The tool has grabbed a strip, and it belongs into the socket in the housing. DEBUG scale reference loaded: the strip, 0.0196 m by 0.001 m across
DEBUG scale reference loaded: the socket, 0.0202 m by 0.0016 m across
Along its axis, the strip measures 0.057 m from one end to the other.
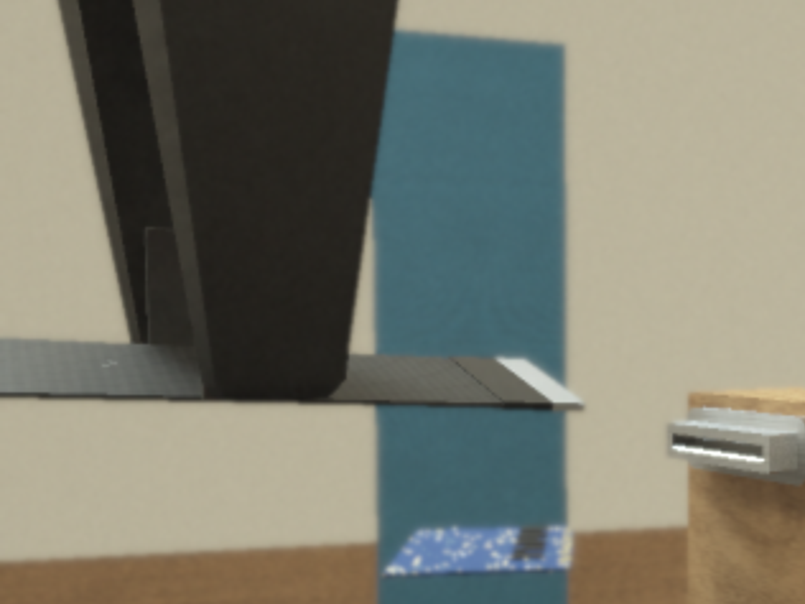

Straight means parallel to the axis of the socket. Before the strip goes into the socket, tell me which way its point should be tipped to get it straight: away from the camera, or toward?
Away
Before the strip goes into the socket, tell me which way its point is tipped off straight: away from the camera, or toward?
Toward
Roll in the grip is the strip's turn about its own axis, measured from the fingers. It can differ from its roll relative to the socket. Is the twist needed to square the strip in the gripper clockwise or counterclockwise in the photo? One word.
counterclockwise
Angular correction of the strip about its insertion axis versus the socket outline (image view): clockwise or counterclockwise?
counterclockwise
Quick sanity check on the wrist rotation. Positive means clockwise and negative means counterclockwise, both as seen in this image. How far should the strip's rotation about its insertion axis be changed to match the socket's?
-13.8°
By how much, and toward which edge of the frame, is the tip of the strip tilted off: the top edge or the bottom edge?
3.8° toward the bottom edge
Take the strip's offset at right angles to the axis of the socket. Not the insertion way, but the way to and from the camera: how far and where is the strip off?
1.1 mm too close to the camera
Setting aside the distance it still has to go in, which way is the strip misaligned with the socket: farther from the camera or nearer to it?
Nearer
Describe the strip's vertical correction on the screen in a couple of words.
Move it down
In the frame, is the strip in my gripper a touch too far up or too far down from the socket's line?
up
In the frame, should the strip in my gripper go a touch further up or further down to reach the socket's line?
down
